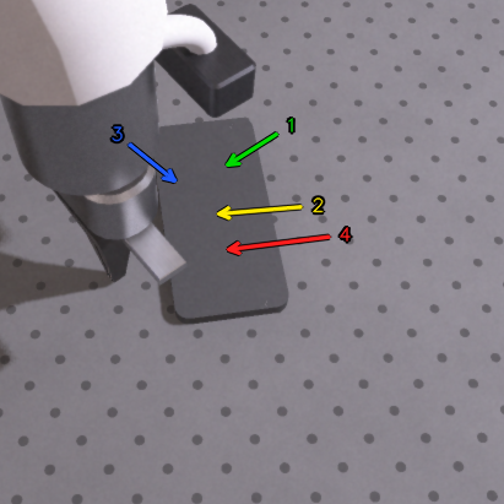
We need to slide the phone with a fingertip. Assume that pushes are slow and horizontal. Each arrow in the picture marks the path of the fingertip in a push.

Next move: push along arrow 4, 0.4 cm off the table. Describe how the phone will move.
It slides, and turns clockwise by about 20° (seen from above).
